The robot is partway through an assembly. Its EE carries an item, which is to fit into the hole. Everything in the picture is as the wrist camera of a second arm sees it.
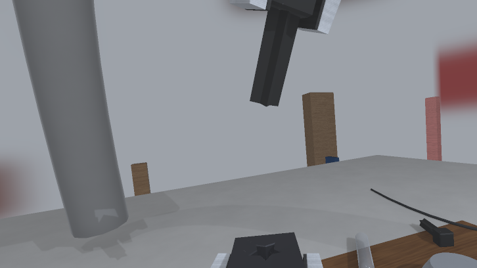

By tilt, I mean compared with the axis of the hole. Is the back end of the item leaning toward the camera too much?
Yes
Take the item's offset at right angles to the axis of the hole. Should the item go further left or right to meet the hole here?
left
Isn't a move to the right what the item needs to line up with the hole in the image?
No
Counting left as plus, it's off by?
-1.8 mm
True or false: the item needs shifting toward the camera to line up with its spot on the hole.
True
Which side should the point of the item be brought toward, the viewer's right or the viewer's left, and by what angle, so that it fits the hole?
The viewer's right, 15°
